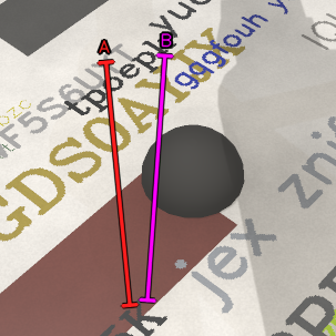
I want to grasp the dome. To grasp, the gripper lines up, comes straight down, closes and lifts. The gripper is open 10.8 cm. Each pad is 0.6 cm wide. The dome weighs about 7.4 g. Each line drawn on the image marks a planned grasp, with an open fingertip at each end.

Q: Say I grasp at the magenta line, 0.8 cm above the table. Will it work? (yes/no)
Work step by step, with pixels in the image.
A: Open fingertips: (147, 300) and (164, 55)
Way in: clear.
The fingers overlap it by 0.8 cm from their tips.
They meet a corner or a slope.
That's too steep for friction to hold.
Answer: no
